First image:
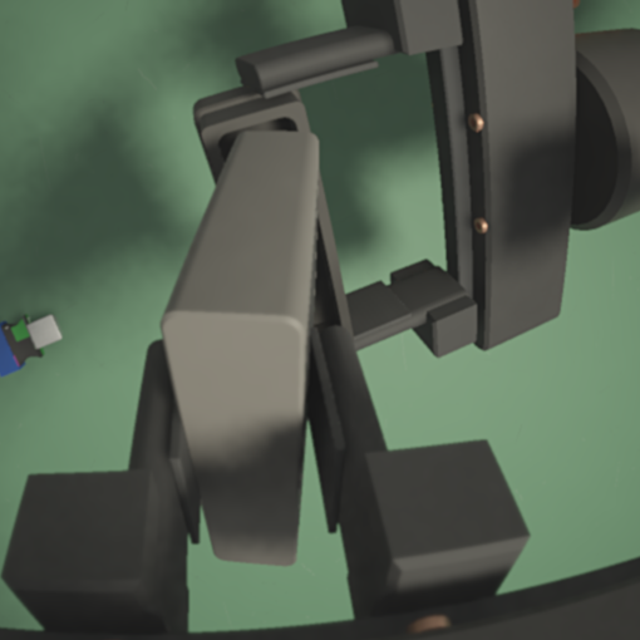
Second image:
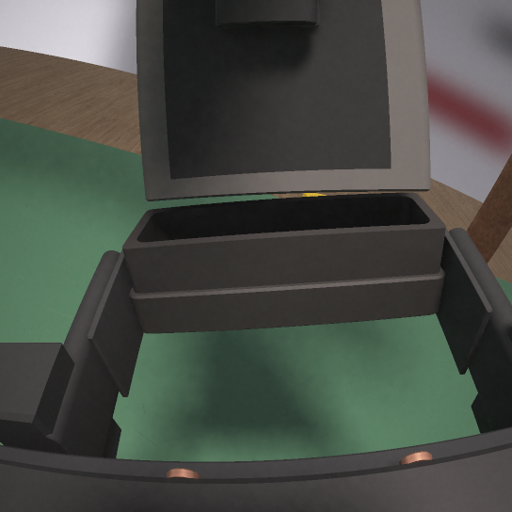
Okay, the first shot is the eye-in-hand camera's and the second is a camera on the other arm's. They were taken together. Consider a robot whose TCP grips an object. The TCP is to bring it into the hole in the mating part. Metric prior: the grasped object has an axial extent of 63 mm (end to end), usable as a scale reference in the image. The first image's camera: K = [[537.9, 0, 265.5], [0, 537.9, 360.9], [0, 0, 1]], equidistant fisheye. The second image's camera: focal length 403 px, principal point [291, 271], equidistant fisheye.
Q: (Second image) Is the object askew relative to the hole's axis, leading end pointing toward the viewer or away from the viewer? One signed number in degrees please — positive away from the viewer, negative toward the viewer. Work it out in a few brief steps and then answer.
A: If it were straight, the object would be seen about 70° from end-on
It's seen about 85° from end-on
Its tail end leans 85 - 70 = 15° away from the viewer, so its leading end points toward the viewer
=> -15
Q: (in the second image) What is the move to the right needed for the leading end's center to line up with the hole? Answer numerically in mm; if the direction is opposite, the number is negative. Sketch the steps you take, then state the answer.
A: Leading end at [283, 190], hole at [282, 215]
Gap along the axis ≈ 5.2 mm
Pushed straight in, it lands at [284, 210]
Its miss has a component of 2.5 px to the right
Scale that way ≈ 4.07 px/mm
Offset = 2.5 / 4.07 = 0.6 mm
=> -0.6
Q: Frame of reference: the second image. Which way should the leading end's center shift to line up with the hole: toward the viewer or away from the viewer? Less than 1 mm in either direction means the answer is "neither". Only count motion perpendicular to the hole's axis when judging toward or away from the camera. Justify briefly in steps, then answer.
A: The second image: leading end at [283, 190], hole at [282, 215]
The first image: leading end at [279, 262], hole at [289, 251]
Let g be the gap along the axis, d the offset away from the second image's camera, and s the offset to the right in the second image
s ≈ 0.6 mm
In the second image it looks 6.1 mm out along the axis: 0.92 g + 0.39 d = 6.1
In the first image it looks -3.3 mm across the axis (right is positive): -1.0 d + 0.08 s = -3.3
Solving: g = 5.2 mm, d = 3.3 mm
=> toward
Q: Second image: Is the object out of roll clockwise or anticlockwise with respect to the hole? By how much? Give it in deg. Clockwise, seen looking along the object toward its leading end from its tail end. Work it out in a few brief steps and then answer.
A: Across its leading end, its midline runs from [160, 197] to [424, 188]
Matched to the hole, that would run from [149, 201] to [417, 186]
So it's rolled about 13° clockwise
=> 13° clockwise
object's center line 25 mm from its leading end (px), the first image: [269, 328]
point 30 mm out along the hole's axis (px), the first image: [314, 320]
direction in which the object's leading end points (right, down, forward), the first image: [0.11, -0.70, 0.71]
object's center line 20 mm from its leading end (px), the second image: [279, 109]
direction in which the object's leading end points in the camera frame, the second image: [0.05, 0.96, 0.28]
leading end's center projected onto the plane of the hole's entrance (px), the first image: [276, 252]
